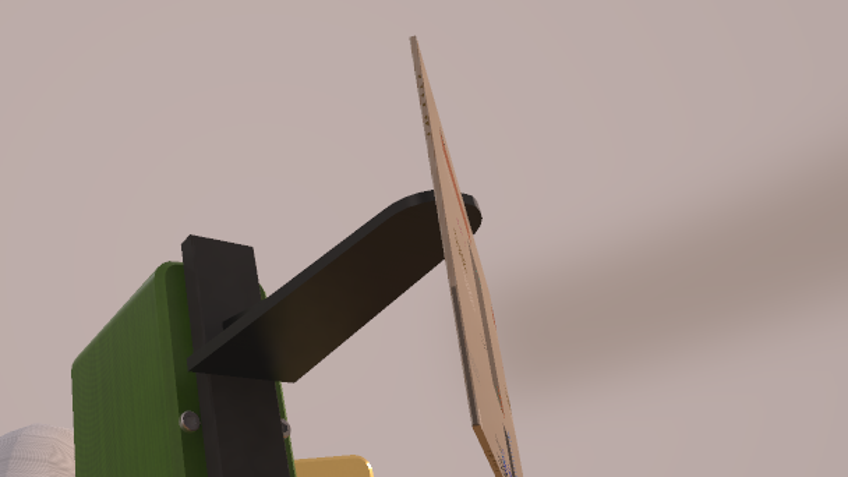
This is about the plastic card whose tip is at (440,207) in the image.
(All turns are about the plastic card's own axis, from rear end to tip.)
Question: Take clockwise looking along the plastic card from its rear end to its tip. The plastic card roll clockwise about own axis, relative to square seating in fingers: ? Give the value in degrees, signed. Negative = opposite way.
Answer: -6
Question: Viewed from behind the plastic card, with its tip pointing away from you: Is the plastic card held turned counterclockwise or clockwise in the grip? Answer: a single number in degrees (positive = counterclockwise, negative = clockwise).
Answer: 6
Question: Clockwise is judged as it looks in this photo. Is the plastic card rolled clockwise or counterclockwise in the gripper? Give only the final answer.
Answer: clockwise
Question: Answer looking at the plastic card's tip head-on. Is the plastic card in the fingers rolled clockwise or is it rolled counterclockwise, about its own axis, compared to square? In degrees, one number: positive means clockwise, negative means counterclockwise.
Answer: 6
